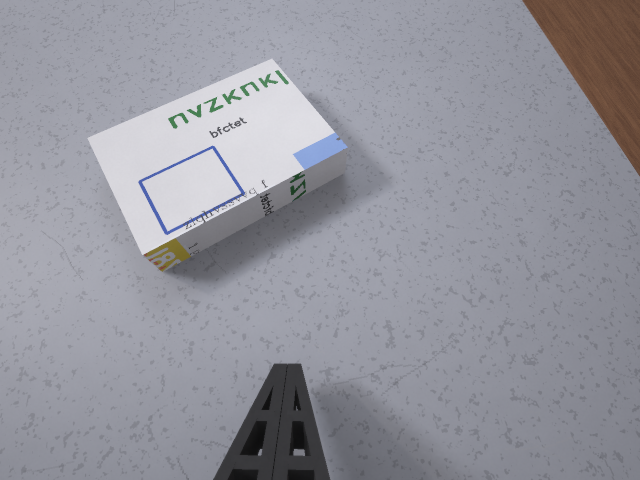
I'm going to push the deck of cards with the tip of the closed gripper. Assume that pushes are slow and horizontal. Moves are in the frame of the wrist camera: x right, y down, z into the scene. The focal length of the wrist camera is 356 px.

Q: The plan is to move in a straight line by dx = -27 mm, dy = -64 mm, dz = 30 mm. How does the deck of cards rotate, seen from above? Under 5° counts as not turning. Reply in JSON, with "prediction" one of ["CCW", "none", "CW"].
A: {"prediction": "none"}

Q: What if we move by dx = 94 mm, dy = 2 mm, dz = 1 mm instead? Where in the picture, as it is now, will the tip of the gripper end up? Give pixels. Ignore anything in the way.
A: (590, 377)

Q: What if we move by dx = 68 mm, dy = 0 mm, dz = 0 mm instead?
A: (506, 370)

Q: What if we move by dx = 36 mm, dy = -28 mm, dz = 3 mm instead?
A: (401, 280)

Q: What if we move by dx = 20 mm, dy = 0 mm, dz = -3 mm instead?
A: (351, 374)
